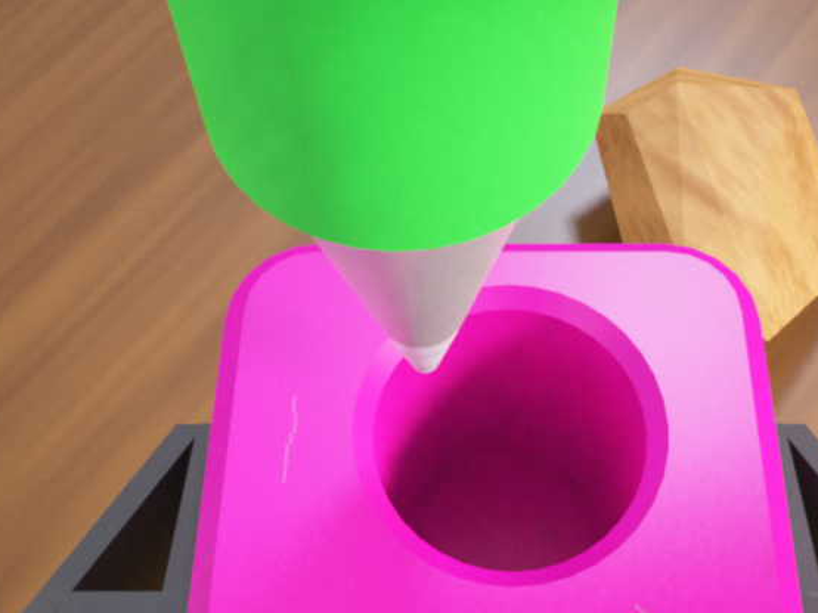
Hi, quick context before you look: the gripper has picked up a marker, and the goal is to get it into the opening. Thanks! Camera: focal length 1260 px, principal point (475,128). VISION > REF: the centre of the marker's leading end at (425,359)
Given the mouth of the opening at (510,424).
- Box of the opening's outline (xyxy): [372, 302, 649, 564]
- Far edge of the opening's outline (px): (506,301)
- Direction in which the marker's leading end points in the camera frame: [0.00, 0.58, 0.82]
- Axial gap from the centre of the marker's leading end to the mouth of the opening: 5.5 mm
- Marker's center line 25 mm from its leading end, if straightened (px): (404,85)
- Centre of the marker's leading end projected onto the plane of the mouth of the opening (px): (428,400)

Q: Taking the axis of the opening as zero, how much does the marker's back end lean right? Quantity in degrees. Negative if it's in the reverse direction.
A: 0

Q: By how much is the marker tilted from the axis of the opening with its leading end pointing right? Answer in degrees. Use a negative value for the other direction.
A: 0

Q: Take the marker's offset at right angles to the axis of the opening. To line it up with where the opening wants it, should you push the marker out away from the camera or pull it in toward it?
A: Pull in

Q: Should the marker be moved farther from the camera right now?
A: No
